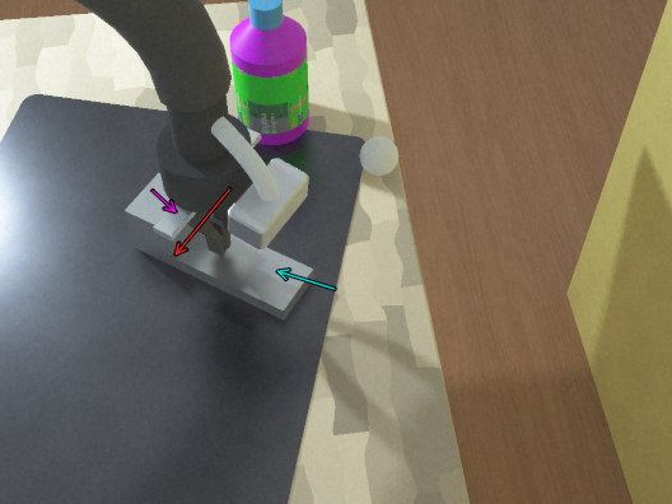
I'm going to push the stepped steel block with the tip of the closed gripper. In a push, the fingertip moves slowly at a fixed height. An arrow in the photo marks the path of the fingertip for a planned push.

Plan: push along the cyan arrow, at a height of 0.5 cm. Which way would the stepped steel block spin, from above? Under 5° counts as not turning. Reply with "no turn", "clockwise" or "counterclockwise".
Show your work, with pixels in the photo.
The push goes from (334, 288) to (278, 271).
In the photo, it goes mostly left.
The center of mass is at (197, 239). Projected to the push's height, it's at (199, 248).
The push's line passes through the center of mass.
Pushing left, through the center of mass, slides it with almost no turn.
Answer: no turn
